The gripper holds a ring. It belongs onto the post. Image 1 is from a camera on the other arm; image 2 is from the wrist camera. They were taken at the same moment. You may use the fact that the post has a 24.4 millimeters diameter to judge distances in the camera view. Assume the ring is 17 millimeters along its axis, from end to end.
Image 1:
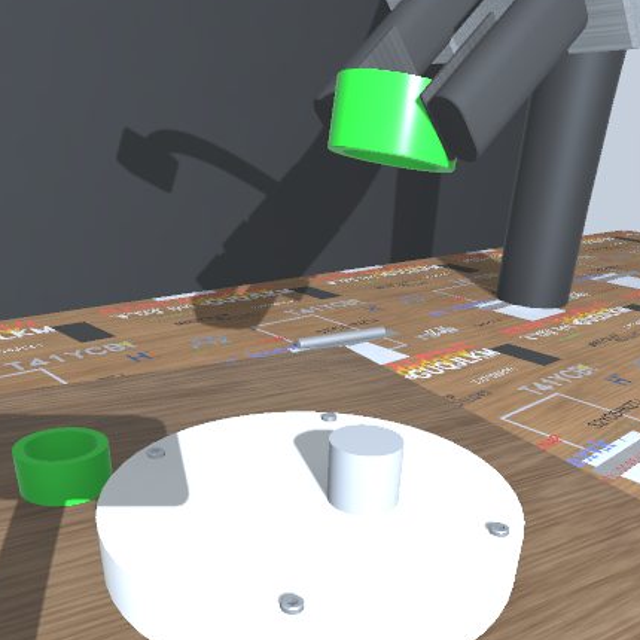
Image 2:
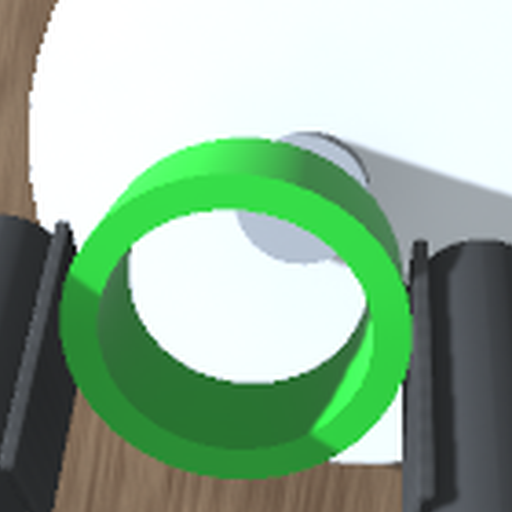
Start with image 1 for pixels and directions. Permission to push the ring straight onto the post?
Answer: No. Tilt the ring's tail end 6 degrees left and 8 degrees to the near side, pivoting on its leading end. Shift the ring 1 mm left. Then guide it straight on.
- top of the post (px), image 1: [366, 439]
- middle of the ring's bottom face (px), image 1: [390, 160]
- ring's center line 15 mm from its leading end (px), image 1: [401, 96]
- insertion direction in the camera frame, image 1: [-0.06, 0.87, 0.48]
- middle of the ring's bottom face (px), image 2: [247, 279]
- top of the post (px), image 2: [301, 200]
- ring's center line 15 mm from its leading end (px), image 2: [235, 327]
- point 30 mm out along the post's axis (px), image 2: [289, 219]
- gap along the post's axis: 81 mm
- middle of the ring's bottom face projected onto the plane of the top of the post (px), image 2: [297, 204]
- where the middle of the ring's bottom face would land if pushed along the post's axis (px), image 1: [370, 440]
